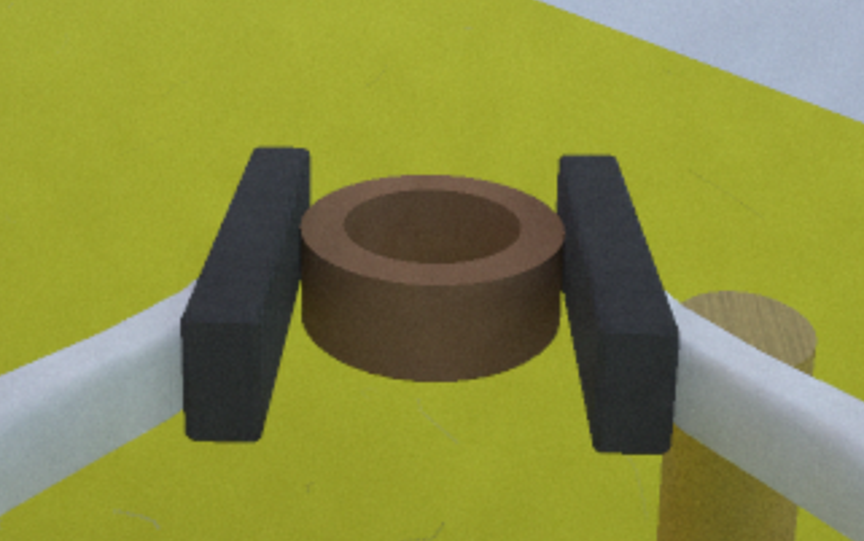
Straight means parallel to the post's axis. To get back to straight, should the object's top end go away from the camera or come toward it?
Toward
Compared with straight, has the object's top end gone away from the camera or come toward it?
Away
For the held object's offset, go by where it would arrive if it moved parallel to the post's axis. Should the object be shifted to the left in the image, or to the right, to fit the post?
It should be shifted to the right.
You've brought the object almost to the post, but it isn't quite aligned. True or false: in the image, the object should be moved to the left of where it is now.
False
